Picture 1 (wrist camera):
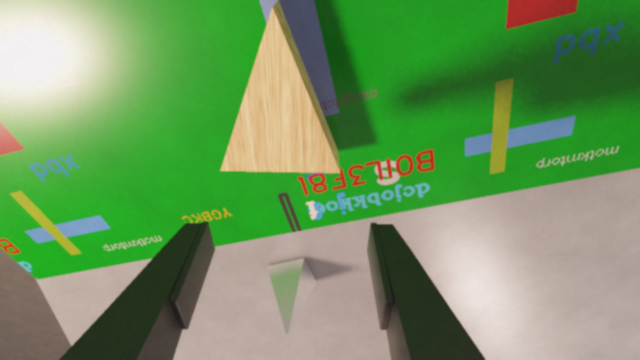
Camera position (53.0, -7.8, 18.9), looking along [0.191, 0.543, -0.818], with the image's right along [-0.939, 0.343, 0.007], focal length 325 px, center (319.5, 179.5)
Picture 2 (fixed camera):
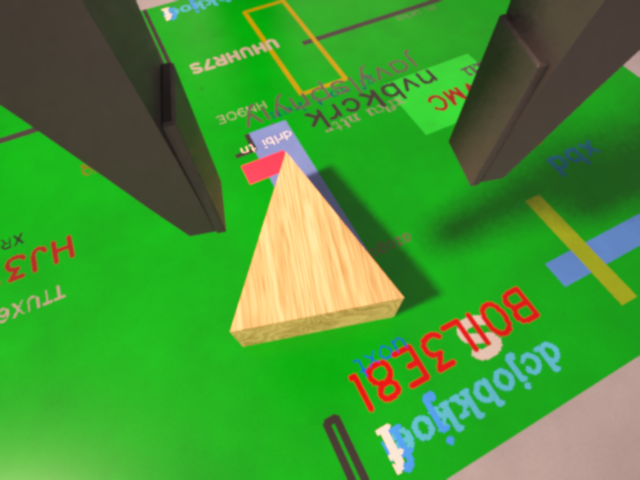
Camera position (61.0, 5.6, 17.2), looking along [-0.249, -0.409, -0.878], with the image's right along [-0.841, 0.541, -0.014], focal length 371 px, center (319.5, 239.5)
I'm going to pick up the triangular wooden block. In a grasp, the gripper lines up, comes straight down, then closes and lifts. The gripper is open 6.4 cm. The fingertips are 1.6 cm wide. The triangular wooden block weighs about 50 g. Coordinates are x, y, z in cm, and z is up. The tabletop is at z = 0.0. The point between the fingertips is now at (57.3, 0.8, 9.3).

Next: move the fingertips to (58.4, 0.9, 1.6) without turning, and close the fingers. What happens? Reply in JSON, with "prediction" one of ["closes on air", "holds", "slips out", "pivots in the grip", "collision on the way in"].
{"prediction": "collision on the way in"}
